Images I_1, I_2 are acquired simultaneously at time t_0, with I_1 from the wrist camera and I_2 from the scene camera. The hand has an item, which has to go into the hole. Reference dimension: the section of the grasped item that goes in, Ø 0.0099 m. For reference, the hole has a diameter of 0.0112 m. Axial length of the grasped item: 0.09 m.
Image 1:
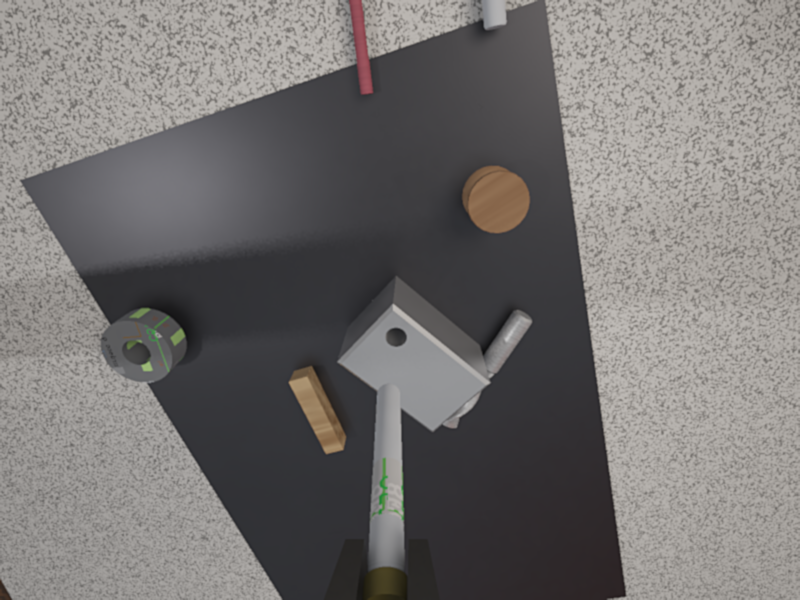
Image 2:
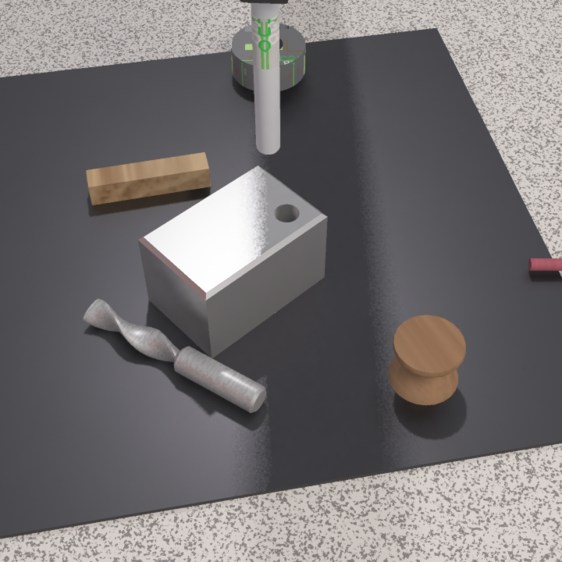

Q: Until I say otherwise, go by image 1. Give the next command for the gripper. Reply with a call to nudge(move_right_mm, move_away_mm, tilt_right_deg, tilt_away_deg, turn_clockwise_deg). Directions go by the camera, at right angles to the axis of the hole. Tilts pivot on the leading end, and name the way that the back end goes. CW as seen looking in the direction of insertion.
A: nudge(1.3, -8.0, -3, 0, 0)
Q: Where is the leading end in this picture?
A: (388, 392)
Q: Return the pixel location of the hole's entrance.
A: (396, 337)
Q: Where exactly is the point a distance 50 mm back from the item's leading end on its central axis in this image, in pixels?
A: (387, 481)
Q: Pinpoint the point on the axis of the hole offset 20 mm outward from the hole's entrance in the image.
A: (394, 357)
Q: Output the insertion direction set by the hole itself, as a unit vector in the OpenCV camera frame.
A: [0.03, -0.40, 0.92]
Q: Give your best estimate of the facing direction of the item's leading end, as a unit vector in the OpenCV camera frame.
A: [-0.02, -0.39, 0.92]
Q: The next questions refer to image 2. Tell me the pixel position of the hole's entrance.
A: (286, 213)
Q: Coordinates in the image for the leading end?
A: (268, 146)
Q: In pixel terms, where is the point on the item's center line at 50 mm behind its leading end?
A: (266, 48)
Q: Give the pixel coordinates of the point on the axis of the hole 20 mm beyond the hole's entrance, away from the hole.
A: (286, 180)
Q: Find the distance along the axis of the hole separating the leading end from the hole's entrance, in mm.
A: 36 mm
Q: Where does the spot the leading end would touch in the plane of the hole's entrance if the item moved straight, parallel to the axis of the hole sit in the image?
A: (269, 208)
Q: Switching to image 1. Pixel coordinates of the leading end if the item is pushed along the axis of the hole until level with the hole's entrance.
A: (392, 350)
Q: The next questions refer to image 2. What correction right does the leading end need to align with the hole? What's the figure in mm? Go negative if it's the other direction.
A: 8
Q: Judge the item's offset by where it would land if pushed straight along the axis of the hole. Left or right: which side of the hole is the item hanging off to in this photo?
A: left
